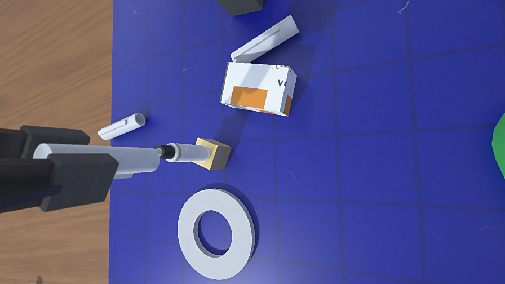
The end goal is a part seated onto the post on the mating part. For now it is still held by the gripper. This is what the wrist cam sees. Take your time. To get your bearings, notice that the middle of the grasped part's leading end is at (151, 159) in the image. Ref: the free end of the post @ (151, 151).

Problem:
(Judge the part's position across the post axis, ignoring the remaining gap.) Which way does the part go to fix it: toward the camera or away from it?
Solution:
Away from the camera, 3.1 mm.

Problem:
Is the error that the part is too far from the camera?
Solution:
No

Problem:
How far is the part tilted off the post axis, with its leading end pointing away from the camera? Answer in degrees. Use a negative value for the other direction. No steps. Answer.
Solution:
1

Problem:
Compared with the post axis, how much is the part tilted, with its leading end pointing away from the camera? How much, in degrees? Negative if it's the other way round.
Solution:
1

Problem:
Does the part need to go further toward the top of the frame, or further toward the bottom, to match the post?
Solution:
Further toward the top

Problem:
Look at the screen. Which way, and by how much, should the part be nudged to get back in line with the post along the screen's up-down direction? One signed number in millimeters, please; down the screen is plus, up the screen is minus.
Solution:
-4.2 mm

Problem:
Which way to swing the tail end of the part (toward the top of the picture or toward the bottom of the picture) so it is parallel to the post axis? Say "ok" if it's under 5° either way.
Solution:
ok
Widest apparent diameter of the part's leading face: 24 px
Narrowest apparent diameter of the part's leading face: 18 px
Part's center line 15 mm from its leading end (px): (125, 160)
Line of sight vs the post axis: 46°

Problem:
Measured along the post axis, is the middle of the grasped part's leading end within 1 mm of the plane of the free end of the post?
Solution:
No
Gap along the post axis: 3.2 mm
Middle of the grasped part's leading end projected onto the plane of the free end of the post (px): (155, 159)
